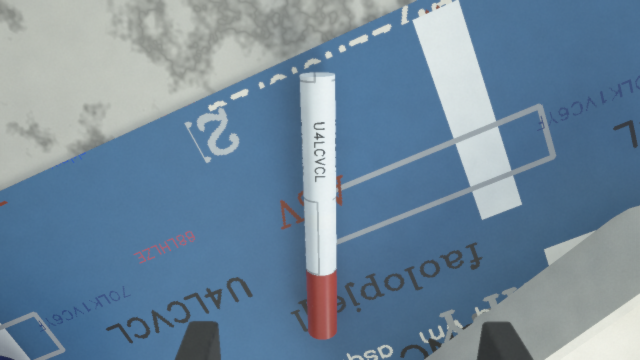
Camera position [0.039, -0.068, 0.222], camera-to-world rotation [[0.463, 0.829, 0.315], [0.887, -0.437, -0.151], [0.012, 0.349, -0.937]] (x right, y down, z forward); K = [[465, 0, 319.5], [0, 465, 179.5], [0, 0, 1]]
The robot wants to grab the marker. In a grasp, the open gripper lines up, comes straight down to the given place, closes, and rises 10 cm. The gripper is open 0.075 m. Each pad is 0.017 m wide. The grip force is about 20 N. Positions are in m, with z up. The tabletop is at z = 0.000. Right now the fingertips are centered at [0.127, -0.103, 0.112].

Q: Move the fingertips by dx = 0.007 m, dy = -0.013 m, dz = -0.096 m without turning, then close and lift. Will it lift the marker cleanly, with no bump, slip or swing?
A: No.
